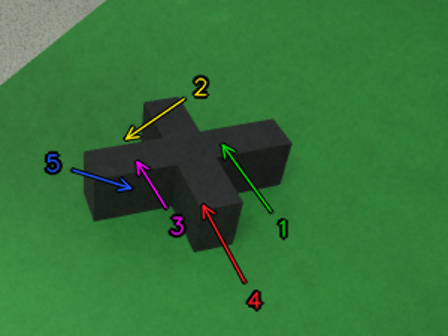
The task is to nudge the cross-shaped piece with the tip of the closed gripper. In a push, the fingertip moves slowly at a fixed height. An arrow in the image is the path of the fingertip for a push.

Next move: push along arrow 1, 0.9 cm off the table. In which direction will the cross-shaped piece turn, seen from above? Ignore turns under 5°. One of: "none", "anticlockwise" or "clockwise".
anticlockwise
